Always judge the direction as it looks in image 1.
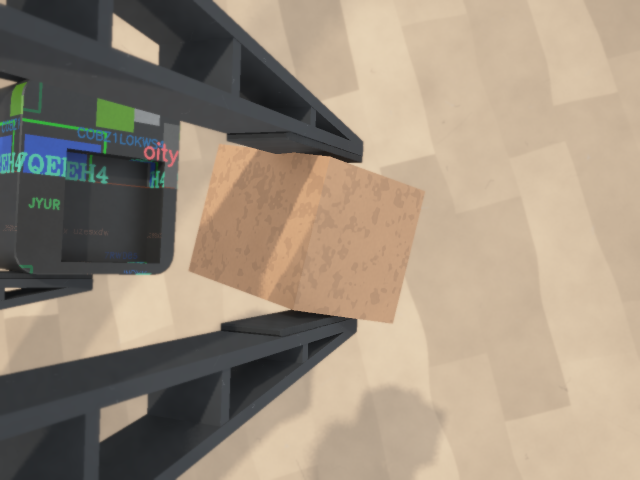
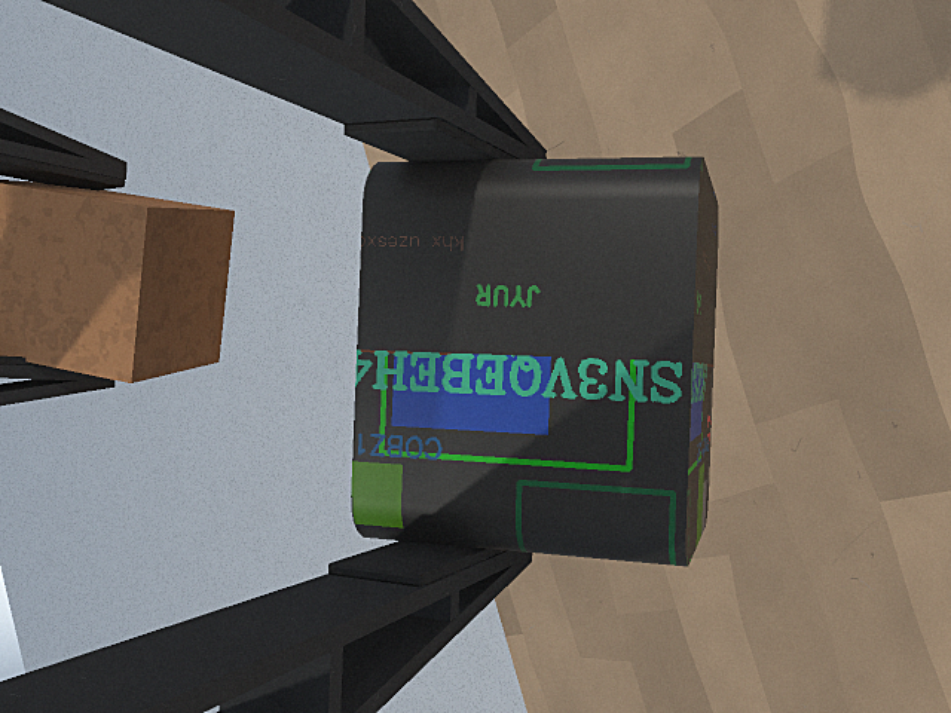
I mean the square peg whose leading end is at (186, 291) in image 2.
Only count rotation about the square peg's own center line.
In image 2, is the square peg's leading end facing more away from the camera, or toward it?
toward
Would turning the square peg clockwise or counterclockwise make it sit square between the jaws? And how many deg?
9° counterclockwise
